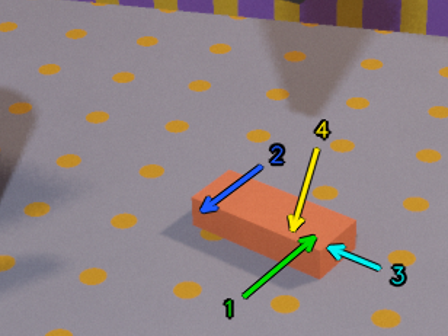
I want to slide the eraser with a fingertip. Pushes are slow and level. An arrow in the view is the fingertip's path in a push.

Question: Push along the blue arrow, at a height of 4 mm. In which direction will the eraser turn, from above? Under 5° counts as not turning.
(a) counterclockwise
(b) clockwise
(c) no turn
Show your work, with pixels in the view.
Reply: The push goes from (260, 167) to (202, 210).
In the view, it goes mostly left.
The center of mass is at (272, 222).
The push's line passes above the center of mass.
Pushing left, above the center of mass, turns it counterclockwise.
Answer: a
